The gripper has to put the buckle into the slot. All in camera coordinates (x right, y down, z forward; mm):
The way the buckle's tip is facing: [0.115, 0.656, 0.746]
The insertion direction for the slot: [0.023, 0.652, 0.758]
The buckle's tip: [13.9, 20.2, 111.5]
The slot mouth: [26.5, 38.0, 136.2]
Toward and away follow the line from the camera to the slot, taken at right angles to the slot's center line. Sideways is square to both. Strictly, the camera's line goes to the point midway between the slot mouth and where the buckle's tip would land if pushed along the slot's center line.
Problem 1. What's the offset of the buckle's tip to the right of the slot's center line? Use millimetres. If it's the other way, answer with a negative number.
-10.7
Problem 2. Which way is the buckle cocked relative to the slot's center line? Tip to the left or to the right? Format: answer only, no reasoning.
right
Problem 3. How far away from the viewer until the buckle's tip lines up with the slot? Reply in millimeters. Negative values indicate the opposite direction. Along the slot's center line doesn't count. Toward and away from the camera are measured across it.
+5.9
